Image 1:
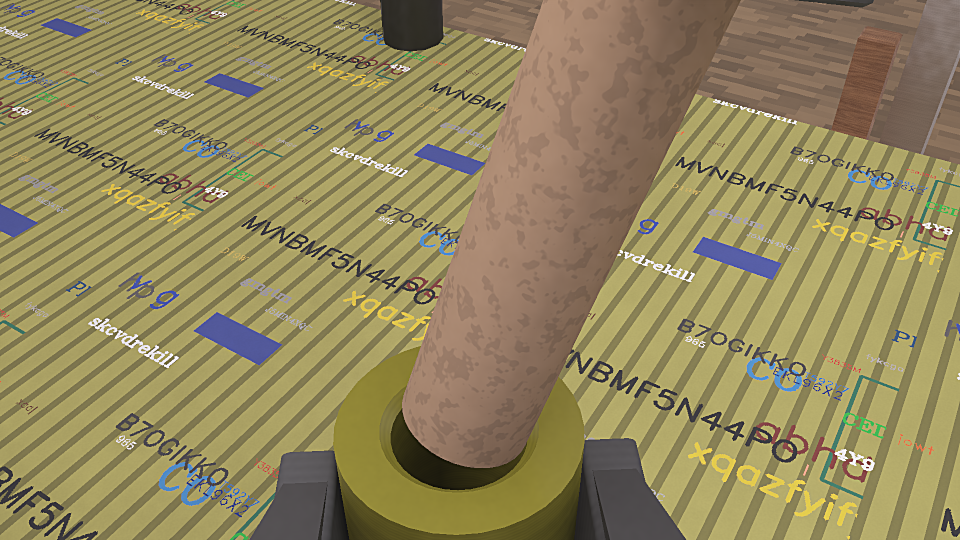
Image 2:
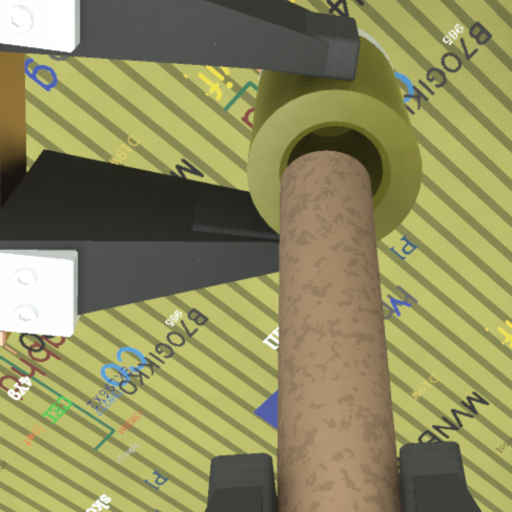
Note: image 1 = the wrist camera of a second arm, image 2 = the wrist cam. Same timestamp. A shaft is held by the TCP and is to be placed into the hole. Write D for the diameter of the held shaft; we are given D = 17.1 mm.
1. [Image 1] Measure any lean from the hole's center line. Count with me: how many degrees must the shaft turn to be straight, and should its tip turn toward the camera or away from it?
3 degrees, away from the camera.
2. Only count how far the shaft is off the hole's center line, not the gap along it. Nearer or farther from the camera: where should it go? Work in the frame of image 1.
farther
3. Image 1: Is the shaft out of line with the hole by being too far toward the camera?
Yes
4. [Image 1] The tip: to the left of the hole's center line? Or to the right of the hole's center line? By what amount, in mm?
Right, 0.3 mm
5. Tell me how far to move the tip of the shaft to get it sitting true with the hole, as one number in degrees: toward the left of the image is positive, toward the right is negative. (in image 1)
-18°
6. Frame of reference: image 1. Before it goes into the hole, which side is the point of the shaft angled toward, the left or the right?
It's angled toward the left.
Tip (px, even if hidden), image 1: [461, 426]
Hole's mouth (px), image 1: [459, 426]
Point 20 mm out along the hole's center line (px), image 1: [455, 315]
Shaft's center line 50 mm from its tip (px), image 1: [603, 86]
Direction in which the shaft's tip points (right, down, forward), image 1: [-0.30, 0.79, 0.54]
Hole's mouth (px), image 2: [335, 174]
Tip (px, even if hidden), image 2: [325, 179]
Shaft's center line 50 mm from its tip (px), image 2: [334, 394]
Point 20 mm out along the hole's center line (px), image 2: [339, 218]
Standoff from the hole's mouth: 2.2 mm
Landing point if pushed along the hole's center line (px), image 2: [324, 174]
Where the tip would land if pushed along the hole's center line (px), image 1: [461, 437]
